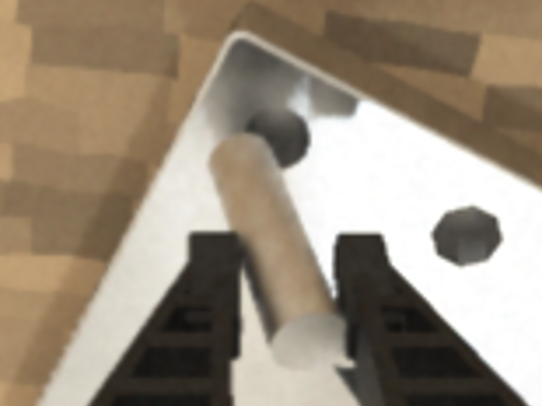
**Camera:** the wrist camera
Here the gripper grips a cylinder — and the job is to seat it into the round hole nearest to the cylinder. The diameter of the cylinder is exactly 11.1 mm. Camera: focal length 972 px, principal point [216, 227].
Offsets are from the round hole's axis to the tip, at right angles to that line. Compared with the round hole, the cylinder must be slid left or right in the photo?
Right

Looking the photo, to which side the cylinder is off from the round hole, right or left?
Left

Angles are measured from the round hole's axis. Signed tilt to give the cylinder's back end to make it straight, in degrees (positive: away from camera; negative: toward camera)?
-8.4°

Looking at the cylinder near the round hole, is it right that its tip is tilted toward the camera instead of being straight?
Yes

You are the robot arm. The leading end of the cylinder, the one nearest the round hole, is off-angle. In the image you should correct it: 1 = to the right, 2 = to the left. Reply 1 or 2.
1

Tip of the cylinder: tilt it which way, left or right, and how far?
20.8° to the right

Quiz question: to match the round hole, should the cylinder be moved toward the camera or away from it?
Toward it

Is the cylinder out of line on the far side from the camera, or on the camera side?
On the far side from the camera, 1.9 mm.
